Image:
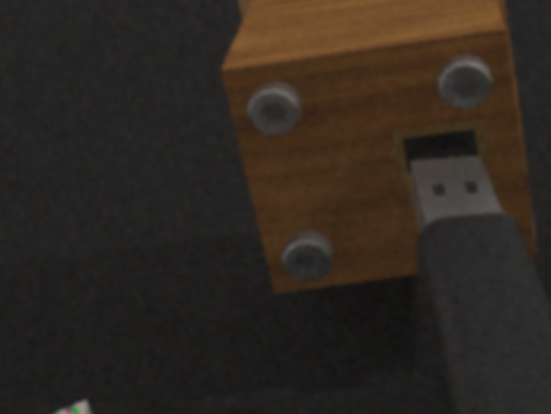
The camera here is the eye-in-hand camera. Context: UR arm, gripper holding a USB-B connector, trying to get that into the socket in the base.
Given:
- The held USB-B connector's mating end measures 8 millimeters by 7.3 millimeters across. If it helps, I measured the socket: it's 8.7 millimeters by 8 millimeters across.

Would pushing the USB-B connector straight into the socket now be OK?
Not yet. Swing the USB-B connector's rear end 7° left, pivoting on its leading end. Turn it 9° counterclockwise, as seen from its rear end. Then slide it straight in.
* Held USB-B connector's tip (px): [444, 185]
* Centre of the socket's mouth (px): [442, 162]
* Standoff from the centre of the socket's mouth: 4 mm
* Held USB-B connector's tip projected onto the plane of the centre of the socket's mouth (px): [442, 161]
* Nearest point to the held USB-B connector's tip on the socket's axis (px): [445, 185]
